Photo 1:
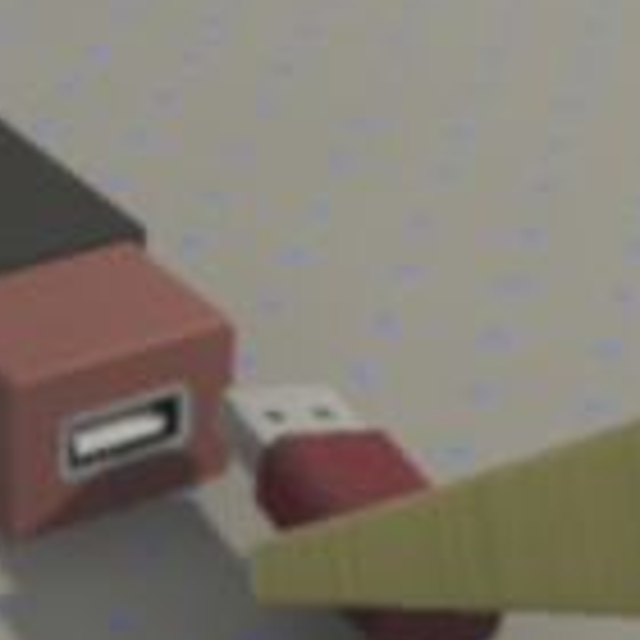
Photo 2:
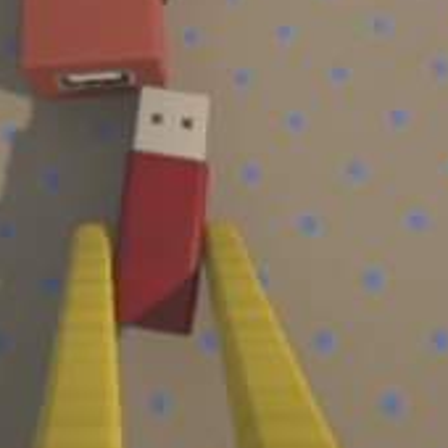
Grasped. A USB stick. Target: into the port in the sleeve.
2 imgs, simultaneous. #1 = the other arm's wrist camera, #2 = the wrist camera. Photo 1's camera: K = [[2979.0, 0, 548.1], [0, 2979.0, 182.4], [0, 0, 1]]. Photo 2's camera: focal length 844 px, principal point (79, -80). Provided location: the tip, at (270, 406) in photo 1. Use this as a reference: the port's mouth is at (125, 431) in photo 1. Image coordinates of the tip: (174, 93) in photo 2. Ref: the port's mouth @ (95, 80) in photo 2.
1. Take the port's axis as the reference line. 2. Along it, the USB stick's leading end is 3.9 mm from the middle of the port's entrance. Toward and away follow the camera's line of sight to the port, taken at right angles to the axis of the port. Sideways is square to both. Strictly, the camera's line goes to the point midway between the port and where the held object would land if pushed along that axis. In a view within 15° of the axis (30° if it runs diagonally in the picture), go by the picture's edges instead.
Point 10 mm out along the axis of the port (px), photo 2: (96, 133)
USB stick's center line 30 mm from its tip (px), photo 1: (401, 565)
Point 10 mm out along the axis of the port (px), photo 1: (179, 477)
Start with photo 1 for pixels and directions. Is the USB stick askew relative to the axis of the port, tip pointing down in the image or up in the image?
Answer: Up
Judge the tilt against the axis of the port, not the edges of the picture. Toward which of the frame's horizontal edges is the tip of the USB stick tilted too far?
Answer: Toward the top edge
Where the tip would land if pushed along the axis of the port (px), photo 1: (249, 389)
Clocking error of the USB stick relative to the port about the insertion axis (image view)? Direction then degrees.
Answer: CW 10 deg
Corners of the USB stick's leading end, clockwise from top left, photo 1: (219, 388), (329, 384), (320, 424), (211, 428)
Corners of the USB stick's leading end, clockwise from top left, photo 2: (141, 84), (209, 95), (205, 102), (140, 92)
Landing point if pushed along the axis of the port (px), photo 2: (172, 73)
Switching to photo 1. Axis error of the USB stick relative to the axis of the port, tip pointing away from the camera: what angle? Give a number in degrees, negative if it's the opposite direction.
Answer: +6
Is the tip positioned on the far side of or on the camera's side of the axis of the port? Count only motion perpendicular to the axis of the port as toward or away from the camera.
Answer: Far side
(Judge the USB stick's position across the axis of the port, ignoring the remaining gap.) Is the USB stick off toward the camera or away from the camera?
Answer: away from the camera
